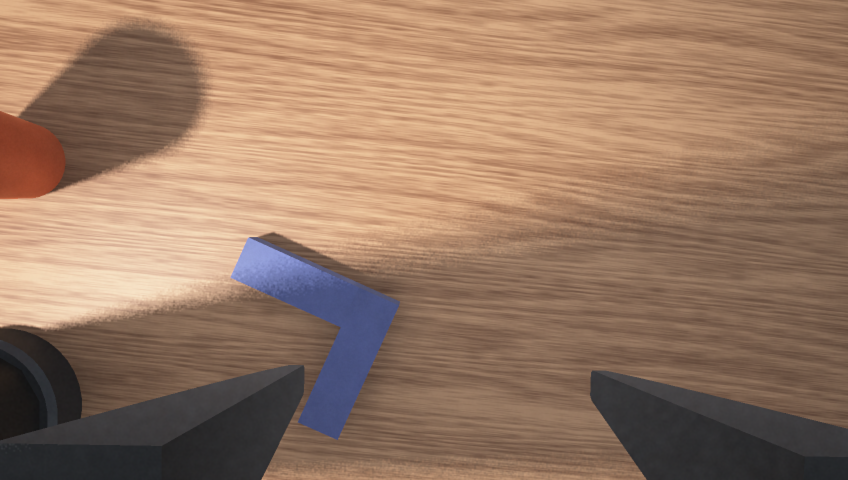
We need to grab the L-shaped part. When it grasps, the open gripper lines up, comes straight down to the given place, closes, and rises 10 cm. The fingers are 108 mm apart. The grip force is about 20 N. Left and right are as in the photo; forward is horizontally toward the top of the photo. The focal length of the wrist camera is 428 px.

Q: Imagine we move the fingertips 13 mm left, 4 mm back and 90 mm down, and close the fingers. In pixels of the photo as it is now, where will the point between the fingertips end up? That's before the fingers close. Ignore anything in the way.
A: [415, 333]

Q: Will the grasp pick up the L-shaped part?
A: Yes.

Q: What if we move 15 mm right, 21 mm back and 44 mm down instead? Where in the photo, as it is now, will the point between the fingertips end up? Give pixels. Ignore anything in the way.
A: [472, 392]

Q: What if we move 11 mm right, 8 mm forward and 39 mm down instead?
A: [467, 334]

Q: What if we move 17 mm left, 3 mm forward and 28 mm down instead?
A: [404, 351]

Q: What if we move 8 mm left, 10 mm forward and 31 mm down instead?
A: [426, 335]
